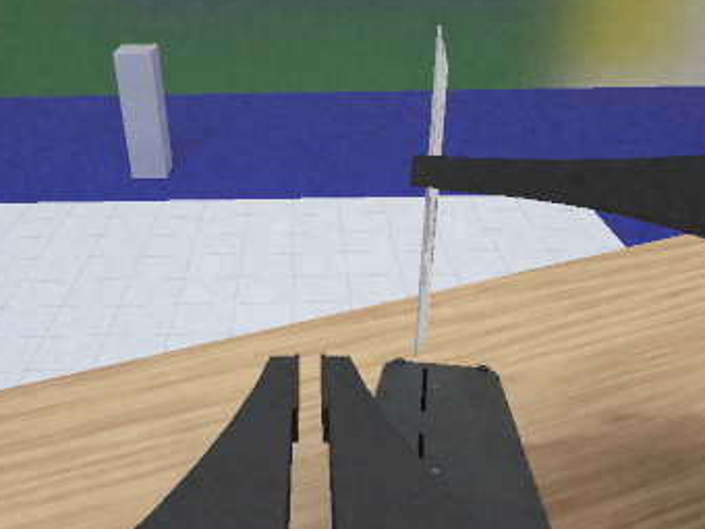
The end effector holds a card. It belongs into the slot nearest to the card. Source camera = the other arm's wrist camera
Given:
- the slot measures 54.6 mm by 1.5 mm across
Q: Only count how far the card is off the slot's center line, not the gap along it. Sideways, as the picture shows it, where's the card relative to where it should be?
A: Too far left
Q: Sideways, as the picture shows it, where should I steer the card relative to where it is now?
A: Further right
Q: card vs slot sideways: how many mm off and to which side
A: 2.4 mm, left
